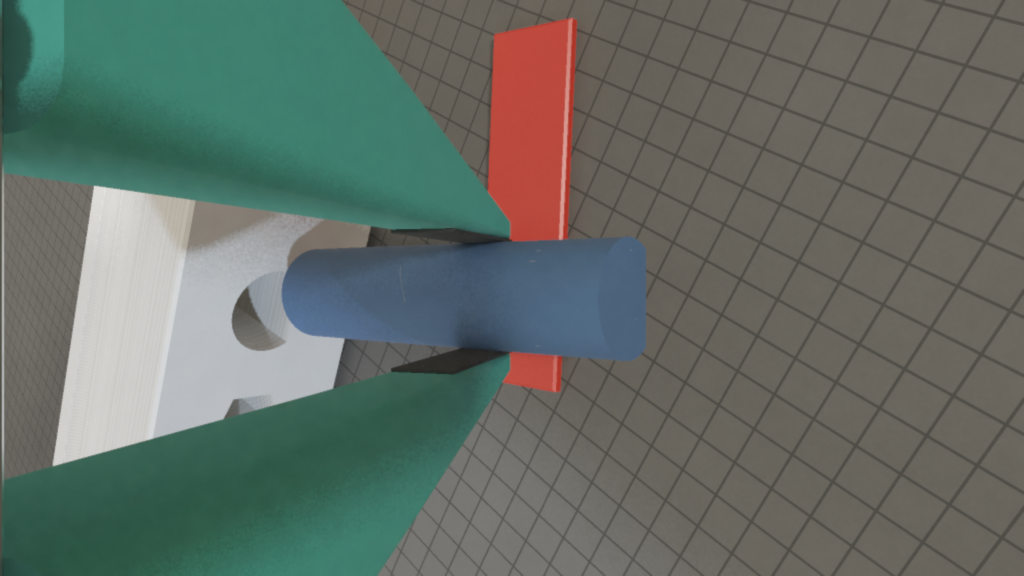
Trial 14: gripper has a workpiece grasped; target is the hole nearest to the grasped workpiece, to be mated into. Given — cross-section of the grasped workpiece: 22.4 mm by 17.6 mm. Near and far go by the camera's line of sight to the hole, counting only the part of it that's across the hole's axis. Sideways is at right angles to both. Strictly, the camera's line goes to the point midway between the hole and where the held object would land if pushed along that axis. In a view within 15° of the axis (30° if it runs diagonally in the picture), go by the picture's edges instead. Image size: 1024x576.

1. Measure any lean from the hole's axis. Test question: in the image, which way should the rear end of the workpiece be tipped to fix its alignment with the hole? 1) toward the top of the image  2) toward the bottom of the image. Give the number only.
2
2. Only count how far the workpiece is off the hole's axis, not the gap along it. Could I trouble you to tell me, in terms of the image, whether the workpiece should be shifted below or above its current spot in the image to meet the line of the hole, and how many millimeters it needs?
Below, 10.6 mm
